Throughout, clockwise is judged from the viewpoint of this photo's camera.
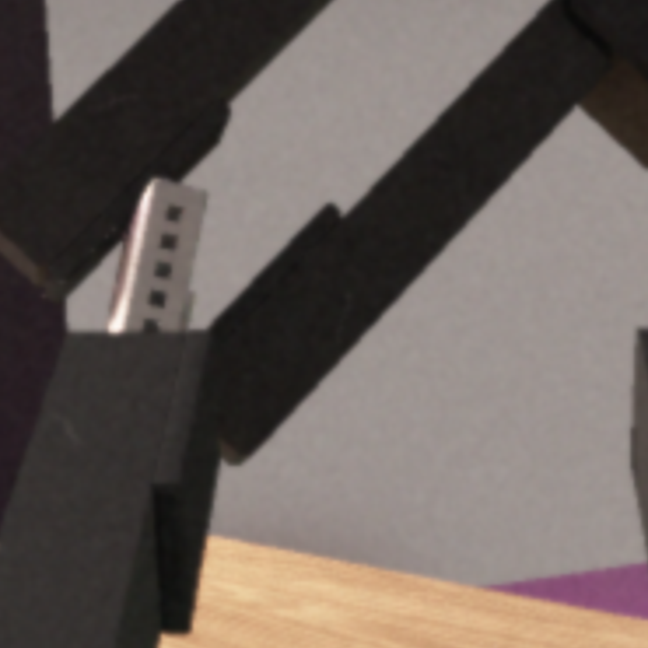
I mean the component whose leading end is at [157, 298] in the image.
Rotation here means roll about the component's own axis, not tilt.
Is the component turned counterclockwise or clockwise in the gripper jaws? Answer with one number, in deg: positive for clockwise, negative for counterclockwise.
-32
